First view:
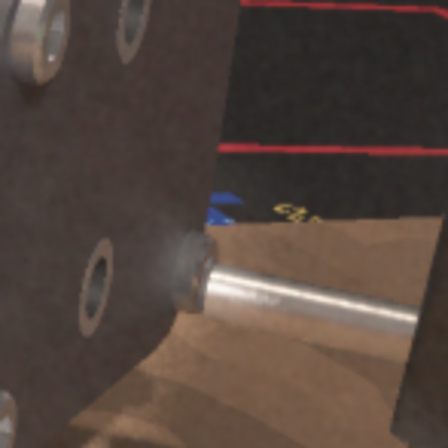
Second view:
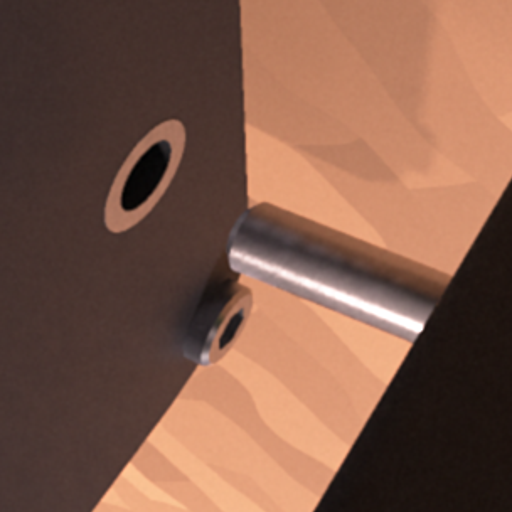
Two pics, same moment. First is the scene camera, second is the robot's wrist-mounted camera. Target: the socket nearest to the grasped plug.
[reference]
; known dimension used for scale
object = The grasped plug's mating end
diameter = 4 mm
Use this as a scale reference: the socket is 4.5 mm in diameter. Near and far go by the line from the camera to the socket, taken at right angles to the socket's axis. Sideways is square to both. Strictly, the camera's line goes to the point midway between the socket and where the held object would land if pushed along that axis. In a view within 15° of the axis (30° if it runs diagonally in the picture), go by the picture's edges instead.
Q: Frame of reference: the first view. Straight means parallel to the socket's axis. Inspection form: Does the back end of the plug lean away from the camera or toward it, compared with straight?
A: The back end leans 6° away from the camera.
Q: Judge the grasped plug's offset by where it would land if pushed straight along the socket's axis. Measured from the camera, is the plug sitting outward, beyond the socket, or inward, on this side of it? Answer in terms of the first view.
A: Outward
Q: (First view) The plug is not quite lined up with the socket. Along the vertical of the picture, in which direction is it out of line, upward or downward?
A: Upward
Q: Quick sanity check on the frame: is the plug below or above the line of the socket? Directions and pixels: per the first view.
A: Above
